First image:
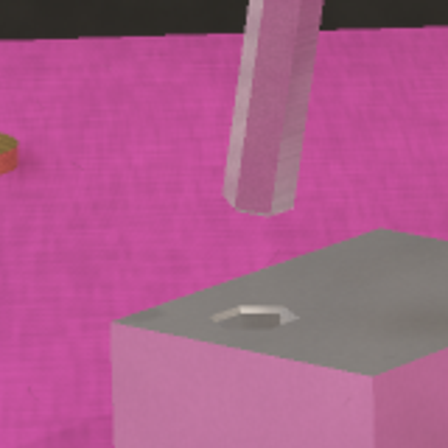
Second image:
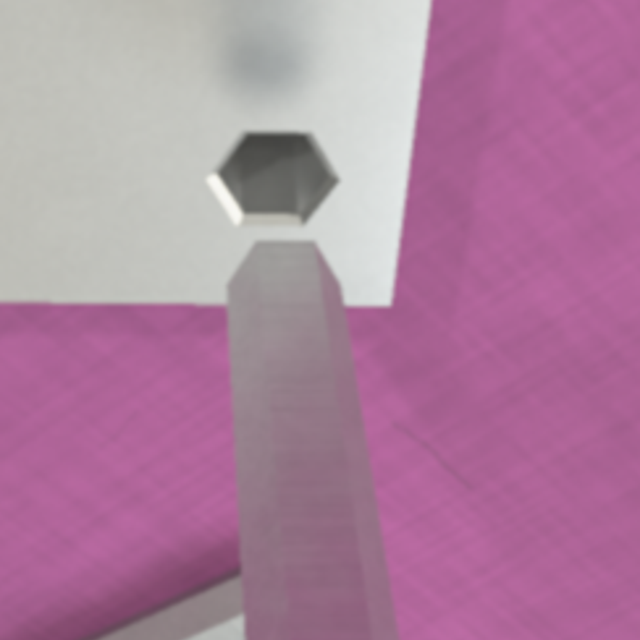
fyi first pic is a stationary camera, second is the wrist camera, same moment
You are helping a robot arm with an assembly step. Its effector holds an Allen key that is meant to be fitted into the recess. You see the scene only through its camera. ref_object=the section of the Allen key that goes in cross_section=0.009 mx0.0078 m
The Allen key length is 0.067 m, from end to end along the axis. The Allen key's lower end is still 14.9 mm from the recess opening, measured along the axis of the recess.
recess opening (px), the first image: (254, 317)
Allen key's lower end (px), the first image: (257, 204)
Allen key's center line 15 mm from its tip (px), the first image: (273, 93)
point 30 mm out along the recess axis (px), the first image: (248, 86)
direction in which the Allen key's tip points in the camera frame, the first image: [-0.19, 0.93, 0.30]
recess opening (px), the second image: (273, 179)
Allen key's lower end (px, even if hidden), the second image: (283, 281)
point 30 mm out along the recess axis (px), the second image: (292, 423)
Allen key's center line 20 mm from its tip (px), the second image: (298, 417)
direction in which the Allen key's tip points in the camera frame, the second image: [0.00, -0.55, 0.83]
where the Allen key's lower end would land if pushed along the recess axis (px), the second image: (274, 170)
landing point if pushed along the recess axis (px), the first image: (260, 318)
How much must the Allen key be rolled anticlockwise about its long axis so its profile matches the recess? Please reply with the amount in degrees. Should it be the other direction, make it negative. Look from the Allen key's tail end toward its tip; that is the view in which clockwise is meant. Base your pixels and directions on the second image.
-1
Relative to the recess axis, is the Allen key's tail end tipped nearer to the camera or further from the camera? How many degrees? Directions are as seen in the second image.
11° nearer
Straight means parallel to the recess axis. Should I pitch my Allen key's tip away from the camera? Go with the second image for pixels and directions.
No.
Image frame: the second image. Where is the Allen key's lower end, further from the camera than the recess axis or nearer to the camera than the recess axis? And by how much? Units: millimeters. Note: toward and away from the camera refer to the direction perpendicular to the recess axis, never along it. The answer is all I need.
1.0 mm nearer
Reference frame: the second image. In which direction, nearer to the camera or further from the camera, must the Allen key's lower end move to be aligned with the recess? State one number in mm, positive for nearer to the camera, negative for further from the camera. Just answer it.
-1.0
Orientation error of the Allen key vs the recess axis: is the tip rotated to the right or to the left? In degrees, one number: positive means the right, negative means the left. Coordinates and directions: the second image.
-1
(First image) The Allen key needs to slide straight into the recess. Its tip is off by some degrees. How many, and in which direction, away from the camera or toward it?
7 degrees, away from the camera.
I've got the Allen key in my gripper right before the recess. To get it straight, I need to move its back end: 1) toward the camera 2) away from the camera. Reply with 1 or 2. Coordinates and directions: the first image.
2
